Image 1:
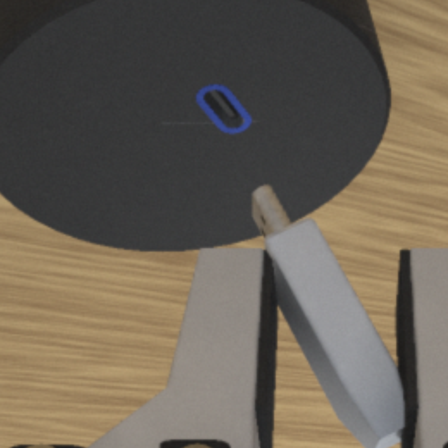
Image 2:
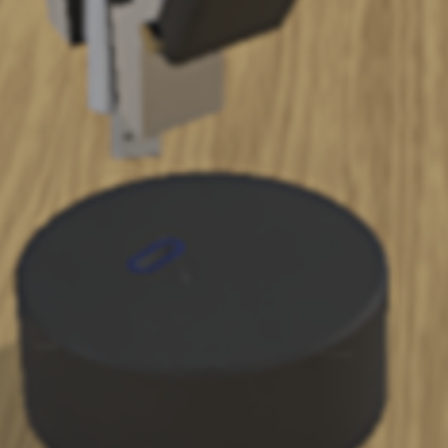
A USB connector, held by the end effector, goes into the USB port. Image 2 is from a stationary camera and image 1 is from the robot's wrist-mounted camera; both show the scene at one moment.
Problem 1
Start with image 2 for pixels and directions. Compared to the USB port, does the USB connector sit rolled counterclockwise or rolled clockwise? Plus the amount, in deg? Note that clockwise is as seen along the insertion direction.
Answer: Clockwise, 23°
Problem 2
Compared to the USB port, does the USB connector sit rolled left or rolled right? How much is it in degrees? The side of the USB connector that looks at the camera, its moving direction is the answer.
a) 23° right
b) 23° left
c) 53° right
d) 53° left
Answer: b
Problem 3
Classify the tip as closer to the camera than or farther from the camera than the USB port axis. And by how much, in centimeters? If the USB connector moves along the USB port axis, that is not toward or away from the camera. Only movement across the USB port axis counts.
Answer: Farther, 0.17 cm
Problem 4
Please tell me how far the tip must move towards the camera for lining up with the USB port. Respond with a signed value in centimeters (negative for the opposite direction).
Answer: 0.17
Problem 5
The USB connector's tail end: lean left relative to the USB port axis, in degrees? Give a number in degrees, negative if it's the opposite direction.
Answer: -2
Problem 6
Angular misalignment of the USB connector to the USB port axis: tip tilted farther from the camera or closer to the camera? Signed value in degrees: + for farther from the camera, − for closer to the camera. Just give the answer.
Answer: -21
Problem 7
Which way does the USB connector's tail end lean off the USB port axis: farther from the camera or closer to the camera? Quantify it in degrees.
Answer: Farther, 21°
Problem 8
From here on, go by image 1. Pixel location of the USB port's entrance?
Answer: (224, 109)
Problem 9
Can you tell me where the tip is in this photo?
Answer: (260, 199)
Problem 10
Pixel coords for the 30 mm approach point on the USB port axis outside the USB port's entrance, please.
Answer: (256, 304)
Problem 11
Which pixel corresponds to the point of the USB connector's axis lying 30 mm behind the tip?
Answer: (378, 414)
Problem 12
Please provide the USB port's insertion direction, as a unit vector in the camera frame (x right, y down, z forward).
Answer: [-0.18, -0.83, 0.52]
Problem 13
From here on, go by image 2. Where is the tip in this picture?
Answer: (136, 156)
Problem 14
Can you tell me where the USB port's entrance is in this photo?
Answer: (156, 256)
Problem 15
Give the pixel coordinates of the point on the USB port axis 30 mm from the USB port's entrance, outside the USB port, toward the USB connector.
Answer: (148, 79)
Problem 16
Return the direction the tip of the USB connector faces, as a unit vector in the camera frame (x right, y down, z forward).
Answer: [0.01, 0.98, 0.19]
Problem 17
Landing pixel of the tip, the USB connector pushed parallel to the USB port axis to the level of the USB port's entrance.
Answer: (140, 250)
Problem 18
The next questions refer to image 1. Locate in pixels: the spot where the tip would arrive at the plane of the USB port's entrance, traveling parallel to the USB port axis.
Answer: (242, 100)
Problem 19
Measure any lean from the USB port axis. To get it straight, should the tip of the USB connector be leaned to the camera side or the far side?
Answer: Lean it 12° to the far side.
